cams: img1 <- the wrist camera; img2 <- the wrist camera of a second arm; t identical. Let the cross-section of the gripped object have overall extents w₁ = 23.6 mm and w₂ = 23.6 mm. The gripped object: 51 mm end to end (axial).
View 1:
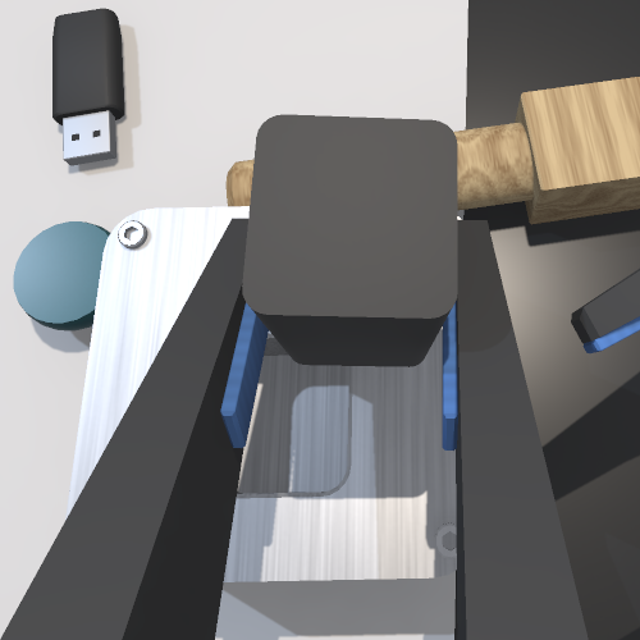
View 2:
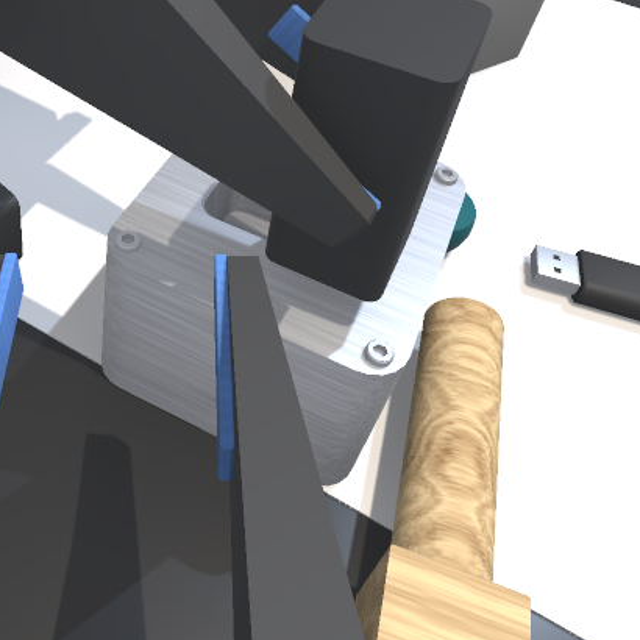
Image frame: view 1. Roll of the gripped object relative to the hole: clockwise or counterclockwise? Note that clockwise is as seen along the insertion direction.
Clockwise

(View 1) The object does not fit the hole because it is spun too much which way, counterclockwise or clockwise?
clockwise

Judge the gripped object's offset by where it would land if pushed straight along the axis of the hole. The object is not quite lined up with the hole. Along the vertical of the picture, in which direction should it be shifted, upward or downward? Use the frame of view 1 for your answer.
Downward

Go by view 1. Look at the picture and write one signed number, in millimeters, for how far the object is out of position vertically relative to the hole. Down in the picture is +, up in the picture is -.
-18.4 mm

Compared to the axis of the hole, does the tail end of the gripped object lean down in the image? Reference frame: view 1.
Yes

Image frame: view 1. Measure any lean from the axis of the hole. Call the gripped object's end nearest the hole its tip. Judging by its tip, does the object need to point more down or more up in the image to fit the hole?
down

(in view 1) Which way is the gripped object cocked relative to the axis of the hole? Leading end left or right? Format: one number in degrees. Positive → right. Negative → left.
-4
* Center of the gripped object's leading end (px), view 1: (360, 296)
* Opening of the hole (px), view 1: (273, 412)
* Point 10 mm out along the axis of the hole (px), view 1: (262, 407)
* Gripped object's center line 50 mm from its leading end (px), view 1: (354, 213)
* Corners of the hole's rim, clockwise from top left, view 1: (205, 338), (349, 335), (346, 491), (192, 494)
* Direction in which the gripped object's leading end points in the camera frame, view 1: [-0.06, 0.35, 0.93]
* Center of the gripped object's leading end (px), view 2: (339, 240)
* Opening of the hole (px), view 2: (274, 196)
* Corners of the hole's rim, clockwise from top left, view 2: (244, 144), (346, 184), (309, 255), (197, 208)
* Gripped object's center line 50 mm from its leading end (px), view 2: (398, 24)
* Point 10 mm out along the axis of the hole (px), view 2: (283, 162)
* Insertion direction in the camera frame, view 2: [-0.10, 0.73, 0.68]
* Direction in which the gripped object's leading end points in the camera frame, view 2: [-0.03, 0.69, 0.72]
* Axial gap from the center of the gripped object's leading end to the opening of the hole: 1.01 cm
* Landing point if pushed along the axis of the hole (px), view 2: (327, 273)
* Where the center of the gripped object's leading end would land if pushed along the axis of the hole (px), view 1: (364, 308)

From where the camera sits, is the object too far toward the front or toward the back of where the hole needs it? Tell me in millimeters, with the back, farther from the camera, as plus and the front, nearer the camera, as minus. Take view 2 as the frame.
-18.5 mm
